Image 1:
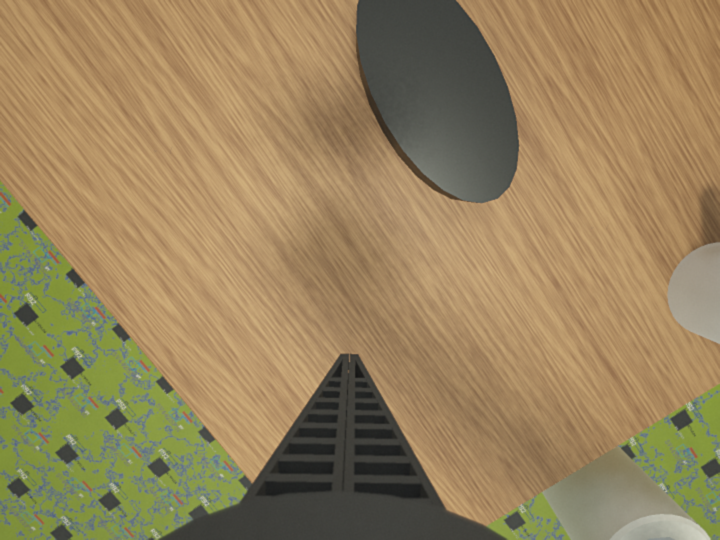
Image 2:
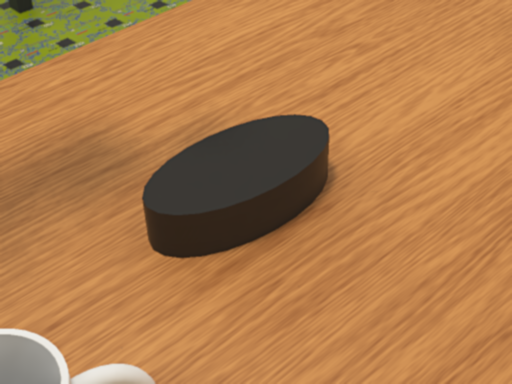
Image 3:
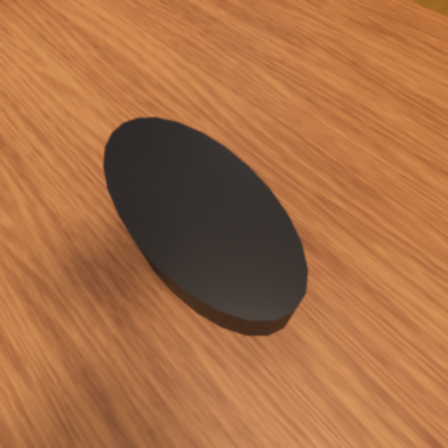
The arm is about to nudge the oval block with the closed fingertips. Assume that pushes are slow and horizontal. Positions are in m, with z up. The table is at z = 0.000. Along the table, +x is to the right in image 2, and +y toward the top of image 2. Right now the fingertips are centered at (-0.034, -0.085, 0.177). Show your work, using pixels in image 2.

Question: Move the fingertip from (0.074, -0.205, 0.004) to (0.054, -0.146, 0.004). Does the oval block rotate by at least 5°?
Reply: Center of mass: (241, 182)
Path: (220, 288) to (193, 224)
Looking along the push, its line passes 0.039 m left of the center of mass.
Pushing on the left turns it clockwise.
Answer: Yes
